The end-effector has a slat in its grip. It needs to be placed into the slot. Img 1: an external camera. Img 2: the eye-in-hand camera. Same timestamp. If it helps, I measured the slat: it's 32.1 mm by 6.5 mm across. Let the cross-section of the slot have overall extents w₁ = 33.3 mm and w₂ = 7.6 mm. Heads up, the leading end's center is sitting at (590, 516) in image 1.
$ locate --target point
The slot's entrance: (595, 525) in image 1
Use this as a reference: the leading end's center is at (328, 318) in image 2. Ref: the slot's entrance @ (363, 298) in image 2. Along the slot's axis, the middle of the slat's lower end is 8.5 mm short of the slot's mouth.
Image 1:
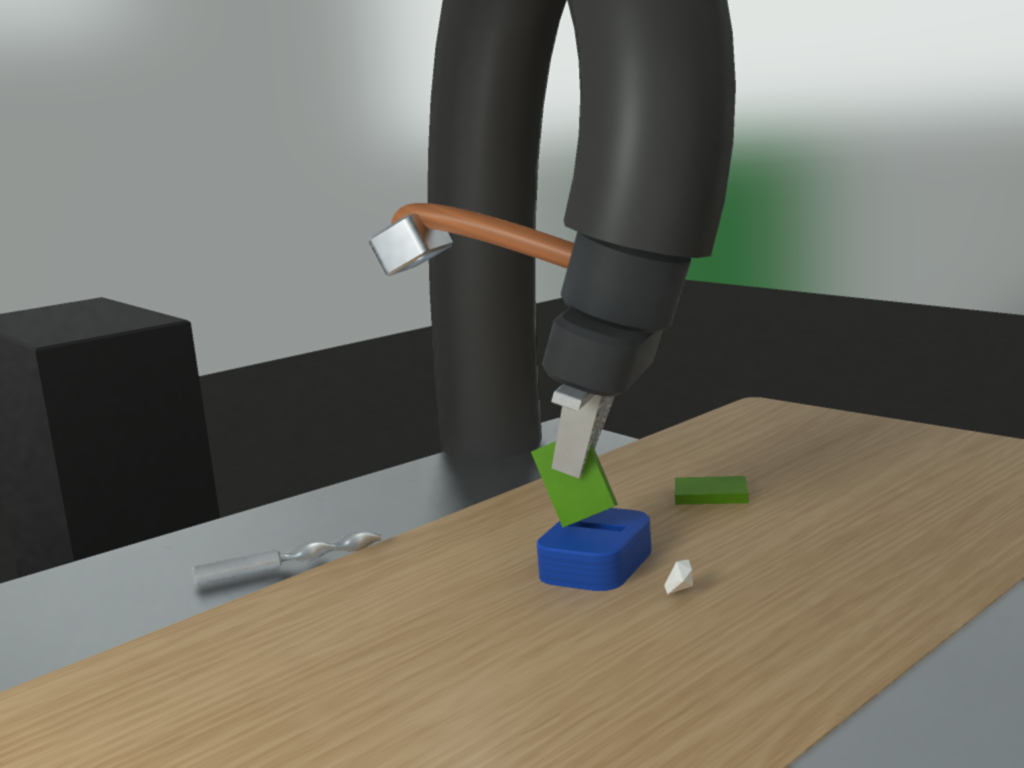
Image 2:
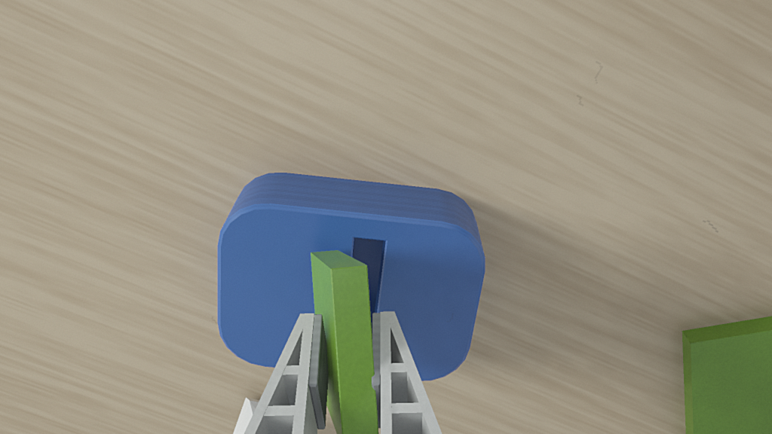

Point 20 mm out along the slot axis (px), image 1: (592, 491)
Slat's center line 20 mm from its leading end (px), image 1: (575, 481)
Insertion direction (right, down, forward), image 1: [0.08, 0.97, 0.24]
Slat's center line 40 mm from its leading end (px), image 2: (351, 353)
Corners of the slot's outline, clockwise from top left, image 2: (354, 238), (385, 241), (372, 354), (342, 351)
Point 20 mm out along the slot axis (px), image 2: (359, 347)
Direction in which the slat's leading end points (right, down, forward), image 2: [-0.19, -0.01, 0.98]
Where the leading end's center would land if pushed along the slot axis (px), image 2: (331, 298)
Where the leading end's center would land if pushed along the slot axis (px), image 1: (591, 531)

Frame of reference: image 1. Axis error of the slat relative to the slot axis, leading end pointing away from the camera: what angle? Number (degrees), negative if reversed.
-20

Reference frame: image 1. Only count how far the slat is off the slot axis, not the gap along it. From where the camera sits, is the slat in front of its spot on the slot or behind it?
in front

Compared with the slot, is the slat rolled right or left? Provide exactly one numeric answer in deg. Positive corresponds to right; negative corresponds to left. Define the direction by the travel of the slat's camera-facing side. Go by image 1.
8

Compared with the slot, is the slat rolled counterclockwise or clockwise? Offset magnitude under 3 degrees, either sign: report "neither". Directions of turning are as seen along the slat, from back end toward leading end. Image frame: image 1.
Counterclockwise

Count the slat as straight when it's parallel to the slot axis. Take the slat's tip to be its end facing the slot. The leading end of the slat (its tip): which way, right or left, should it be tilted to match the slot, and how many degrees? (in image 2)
Right, 8°

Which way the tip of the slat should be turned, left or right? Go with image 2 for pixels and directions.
It should be turned to the right.
